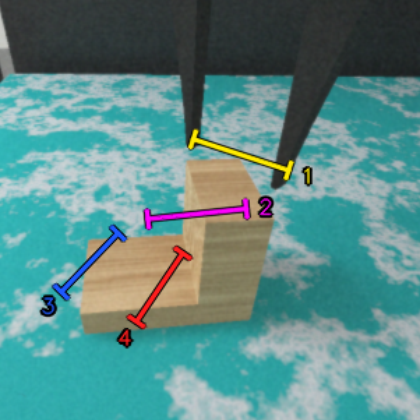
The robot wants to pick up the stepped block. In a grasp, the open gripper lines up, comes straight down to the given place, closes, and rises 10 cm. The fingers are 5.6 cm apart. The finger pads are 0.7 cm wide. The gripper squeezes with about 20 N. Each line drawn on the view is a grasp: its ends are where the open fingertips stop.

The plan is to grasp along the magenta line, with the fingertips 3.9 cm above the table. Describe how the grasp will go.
It's held firmly, and lifts cleanly.
